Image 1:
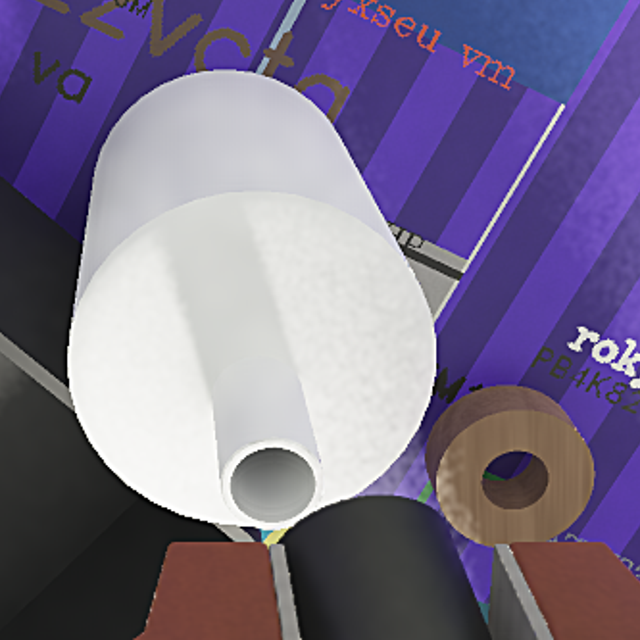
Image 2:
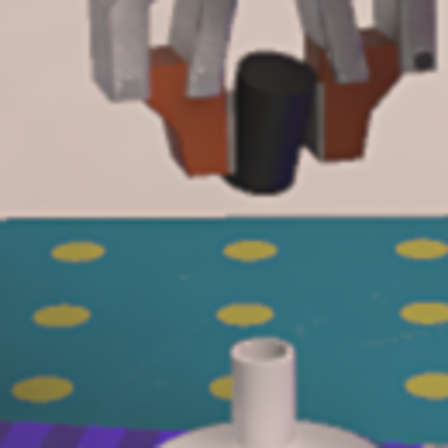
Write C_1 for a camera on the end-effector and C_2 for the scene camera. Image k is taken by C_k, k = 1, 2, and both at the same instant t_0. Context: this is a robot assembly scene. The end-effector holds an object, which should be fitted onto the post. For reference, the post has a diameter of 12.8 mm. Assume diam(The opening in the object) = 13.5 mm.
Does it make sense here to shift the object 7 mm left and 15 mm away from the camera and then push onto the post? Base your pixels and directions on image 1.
Not yet. Tilt the object's rear end 3° left and 18° towards the camera, pivoting on its leading end. Then make that move, and push it straight on.
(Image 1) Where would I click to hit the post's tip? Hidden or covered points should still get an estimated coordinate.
[272, 485]
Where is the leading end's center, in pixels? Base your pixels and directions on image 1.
[358, 553]
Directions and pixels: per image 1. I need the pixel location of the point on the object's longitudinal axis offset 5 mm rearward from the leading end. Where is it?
[374, 606]
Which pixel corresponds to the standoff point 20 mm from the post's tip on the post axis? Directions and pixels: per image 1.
[293, 604]
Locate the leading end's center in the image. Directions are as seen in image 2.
[255, 174]
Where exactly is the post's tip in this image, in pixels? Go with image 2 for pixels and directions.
[262, 350]
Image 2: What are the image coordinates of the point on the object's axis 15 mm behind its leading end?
[268, 113]
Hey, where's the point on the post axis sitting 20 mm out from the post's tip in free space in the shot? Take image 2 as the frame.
[260, 259]
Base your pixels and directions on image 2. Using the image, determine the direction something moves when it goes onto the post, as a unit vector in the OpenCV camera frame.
[0.00, 0.93, 0.37]
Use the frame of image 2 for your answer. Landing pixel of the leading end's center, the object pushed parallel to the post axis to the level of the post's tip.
[258, 320]
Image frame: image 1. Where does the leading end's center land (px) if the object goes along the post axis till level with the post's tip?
[307, 366]
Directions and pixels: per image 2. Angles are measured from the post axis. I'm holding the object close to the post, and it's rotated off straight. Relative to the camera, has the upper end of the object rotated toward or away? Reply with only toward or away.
toward
